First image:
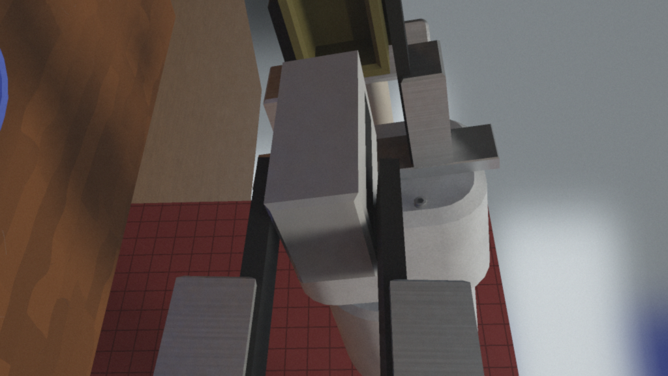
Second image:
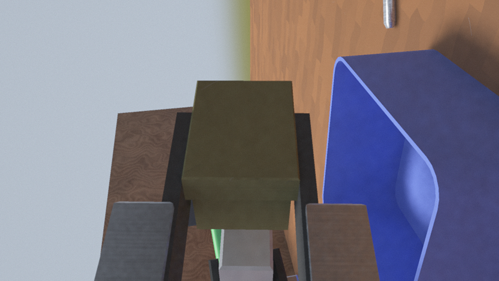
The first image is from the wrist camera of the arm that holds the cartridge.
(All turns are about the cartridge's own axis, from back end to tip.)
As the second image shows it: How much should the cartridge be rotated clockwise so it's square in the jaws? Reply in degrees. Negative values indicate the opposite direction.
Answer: -12
